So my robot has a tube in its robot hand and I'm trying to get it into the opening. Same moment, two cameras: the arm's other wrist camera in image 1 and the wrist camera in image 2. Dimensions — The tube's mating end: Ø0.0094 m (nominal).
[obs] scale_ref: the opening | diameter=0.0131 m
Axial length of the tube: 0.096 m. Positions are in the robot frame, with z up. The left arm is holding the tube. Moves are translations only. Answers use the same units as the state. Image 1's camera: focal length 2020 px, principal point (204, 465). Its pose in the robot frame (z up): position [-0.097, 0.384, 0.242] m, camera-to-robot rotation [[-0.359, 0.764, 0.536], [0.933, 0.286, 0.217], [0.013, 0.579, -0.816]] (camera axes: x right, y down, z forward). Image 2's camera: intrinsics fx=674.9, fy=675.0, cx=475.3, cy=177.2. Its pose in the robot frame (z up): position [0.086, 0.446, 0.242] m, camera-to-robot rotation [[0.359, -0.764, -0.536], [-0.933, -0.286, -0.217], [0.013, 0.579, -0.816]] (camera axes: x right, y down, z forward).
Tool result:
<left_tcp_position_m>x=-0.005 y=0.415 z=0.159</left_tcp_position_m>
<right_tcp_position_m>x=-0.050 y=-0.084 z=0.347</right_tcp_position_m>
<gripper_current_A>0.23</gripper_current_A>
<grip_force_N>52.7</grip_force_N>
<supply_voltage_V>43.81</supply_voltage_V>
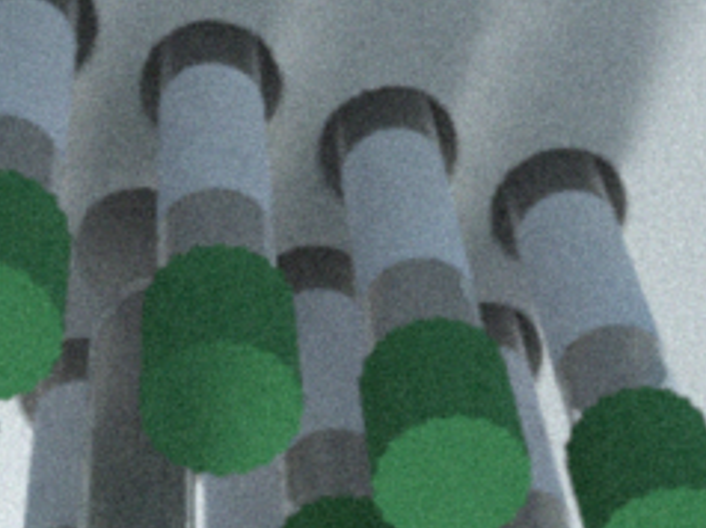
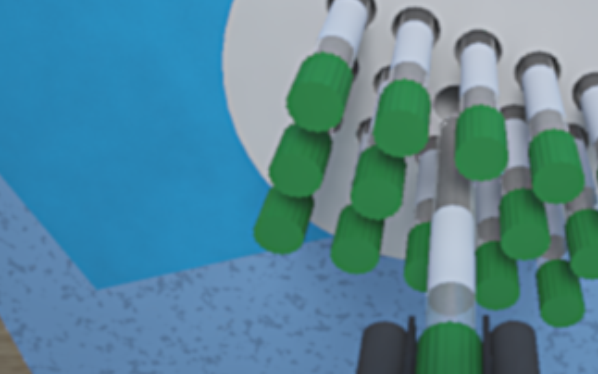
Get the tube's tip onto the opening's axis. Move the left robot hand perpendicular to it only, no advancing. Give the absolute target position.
x=-0.006 y=0.415 z=0.159
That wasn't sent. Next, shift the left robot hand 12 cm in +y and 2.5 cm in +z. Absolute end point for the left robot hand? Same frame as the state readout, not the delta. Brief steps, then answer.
Now at x=-0.005 y=0.415 z=0.159
Move by x=0.000 y=0.120 z=0.025
x: -0.005 + 0.000 = -0.005
y: 0.415 + 0.120 = 0.535
z: 0.159 + 0.025 = 0.184
So: x=-0.005 y=0.535 z=0.184
